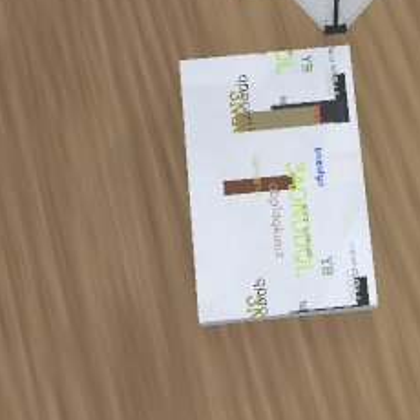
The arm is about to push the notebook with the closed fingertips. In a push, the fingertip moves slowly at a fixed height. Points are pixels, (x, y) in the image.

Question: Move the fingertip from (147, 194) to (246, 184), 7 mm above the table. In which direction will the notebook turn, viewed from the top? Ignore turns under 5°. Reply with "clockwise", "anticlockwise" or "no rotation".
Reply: no rotation
